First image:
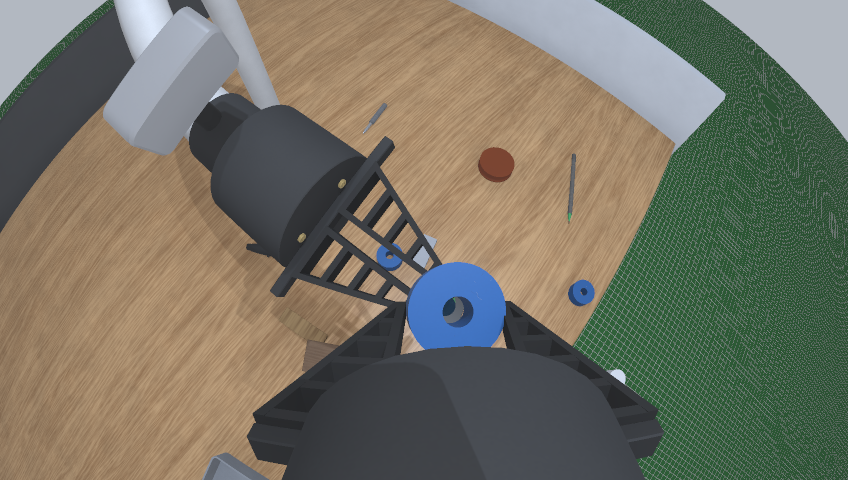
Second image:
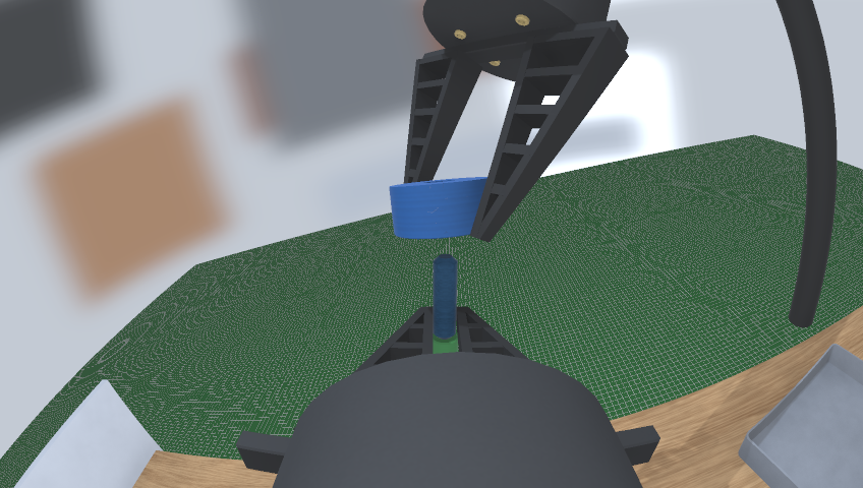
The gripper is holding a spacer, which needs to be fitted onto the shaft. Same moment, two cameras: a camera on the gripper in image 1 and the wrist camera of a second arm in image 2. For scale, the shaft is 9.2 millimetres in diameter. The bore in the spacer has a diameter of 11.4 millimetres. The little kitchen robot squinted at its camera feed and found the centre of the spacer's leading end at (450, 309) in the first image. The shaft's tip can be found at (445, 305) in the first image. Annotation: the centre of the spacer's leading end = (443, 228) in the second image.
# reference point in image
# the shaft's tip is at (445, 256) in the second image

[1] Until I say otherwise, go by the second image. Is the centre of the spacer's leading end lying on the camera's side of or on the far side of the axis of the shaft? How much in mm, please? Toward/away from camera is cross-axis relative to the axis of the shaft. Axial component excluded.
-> 2 mm to the far side

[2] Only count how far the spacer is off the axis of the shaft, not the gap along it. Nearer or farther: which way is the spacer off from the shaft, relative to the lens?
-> Farther

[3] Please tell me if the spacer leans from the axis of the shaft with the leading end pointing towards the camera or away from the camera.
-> Towards

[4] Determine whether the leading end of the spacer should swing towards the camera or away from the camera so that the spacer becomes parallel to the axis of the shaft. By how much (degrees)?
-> 6° away

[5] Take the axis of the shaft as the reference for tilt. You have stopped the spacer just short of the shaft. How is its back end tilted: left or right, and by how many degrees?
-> Left, 6°

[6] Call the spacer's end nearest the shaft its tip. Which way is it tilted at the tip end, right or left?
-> right
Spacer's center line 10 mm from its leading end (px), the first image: (454, 310)
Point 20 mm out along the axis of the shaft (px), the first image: (445, 309)
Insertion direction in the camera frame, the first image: [0.04, 0.13, 0.99]
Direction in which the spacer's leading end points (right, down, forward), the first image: [-0.10, 0.14, 0.99]
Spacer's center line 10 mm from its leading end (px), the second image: (441, 201)
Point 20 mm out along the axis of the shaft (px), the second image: (445, 202)
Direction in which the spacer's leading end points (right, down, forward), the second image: [0.09, 0.98, 0.19]
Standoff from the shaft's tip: 10 mm
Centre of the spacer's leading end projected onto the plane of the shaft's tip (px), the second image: (443, 254)
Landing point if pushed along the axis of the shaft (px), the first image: (449, 307)

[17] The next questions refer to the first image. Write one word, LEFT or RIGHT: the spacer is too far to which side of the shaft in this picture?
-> RIGHT

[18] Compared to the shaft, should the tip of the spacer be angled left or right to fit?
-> Right.

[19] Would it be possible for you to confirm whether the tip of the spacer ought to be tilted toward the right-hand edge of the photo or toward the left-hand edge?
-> It ought to be tilted toward the right-hand edge.

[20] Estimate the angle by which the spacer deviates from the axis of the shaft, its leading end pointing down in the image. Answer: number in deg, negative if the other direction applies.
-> +1
